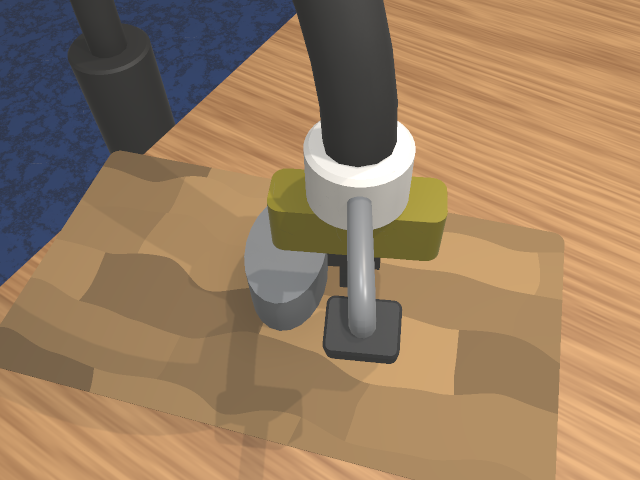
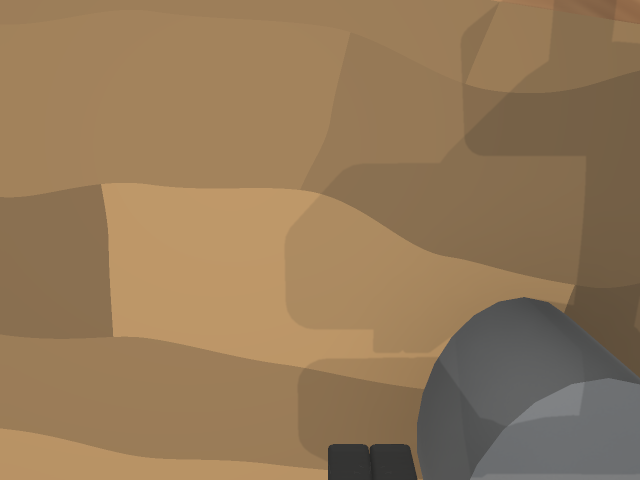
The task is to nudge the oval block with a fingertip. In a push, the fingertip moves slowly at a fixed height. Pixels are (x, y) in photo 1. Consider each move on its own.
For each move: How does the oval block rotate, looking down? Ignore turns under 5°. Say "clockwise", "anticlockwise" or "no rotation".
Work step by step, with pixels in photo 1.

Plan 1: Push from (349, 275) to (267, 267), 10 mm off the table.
Center of mass: (288, 261)
The line of the push goes through the center of mass.
That leaves almost no lever to turn it.
Answer: no rotation

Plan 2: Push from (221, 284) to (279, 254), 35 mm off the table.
Center of mass: (288, 261)
Looking along the push, its line passes 1 mm left of the center of mass.
That leaves almost no lever to turn it.
Answer: no rotation
